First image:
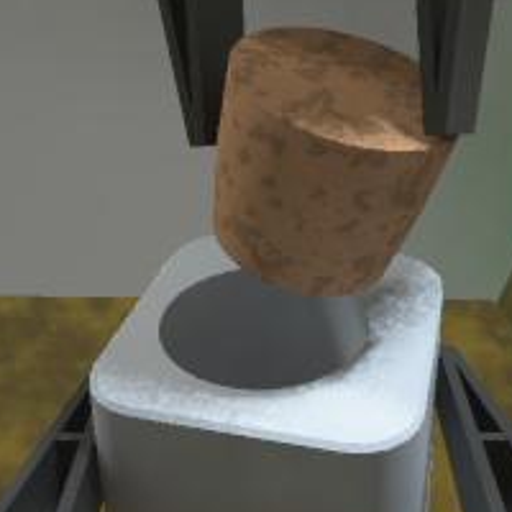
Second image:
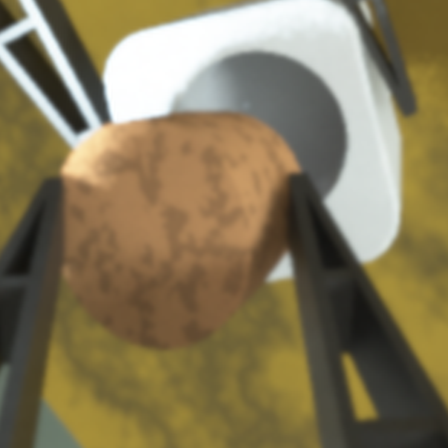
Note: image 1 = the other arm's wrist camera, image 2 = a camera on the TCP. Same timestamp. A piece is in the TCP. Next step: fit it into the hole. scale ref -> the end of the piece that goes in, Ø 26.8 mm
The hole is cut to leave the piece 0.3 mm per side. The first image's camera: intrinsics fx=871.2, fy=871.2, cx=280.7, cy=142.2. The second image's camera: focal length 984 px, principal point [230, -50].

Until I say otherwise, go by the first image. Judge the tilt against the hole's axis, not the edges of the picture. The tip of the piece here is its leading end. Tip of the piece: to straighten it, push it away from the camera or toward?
Toward

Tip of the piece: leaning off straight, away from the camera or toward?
Away

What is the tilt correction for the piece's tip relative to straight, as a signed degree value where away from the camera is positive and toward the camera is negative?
-8°

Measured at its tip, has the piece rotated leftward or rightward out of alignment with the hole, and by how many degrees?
Leftward, 14°

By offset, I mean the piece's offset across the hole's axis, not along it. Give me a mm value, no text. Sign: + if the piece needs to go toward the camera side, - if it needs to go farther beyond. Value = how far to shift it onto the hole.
4

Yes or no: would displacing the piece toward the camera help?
Yes

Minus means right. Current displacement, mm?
-5 mm

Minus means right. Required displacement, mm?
5 mm
